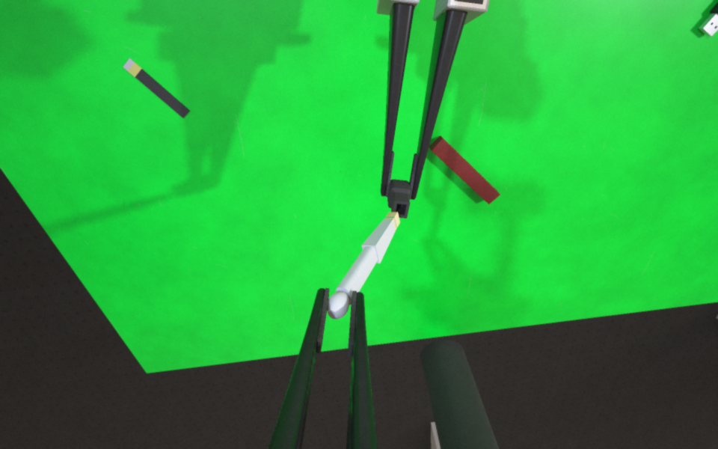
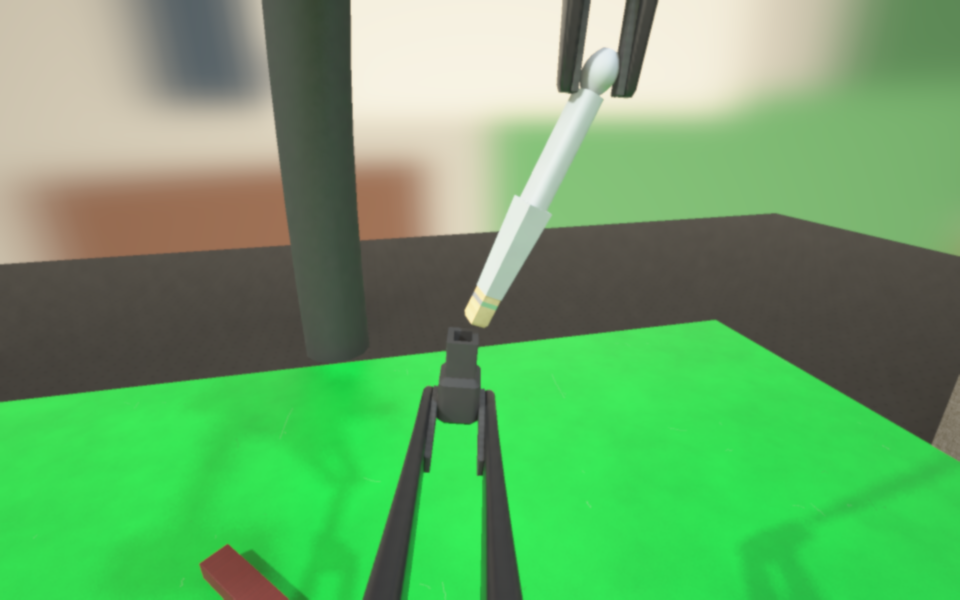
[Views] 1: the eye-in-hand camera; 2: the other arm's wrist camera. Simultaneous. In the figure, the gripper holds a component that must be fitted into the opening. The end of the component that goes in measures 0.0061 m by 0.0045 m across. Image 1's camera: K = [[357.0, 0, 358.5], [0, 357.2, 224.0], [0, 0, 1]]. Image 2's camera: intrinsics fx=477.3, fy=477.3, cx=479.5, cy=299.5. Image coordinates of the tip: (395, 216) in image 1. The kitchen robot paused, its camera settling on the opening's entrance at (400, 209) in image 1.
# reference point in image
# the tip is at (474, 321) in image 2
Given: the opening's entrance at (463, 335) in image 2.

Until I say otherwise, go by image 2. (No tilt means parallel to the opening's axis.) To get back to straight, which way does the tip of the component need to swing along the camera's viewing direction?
Away from the camera
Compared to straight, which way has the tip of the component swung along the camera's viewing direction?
Toward the camera
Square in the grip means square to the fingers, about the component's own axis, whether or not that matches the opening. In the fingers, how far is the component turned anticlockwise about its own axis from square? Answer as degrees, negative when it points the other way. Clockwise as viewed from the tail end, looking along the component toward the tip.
21
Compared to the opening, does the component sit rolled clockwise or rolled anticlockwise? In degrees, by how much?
21° anticlockwise
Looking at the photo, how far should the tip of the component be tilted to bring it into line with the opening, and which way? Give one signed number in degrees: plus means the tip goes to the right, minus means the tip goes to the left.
21°
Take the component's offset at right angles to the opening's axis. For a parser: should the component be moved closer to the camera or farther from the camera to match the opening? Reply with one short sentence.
It should be moved closer to the camera.
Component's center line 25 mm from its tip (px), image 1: (377, 244)
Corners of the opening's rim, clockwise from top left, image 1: (397, 203), (406, 204), (404, 215), (395, 214)
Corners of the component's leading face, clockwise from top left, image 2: (465, 314), (477, 318), (484, 327), (471, 324)
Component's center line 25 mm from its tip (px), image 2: (518, 234)
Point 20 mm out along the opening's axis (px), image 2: (468, 260)
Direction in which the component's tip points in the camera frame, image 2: [-0.43, 0.86, 0.27]
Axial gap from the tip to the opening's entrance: 3.2 mm
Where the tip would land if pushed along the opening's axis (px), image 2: (473, 332)
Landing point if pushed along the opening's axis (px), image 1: (394, 213)
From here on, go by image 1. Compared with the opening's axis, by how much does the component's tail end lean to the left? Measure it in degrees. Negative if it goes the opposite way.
21
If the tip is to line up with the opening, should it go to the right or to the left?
Right
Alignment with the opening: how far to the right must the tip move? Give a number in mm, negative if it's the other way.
3.2
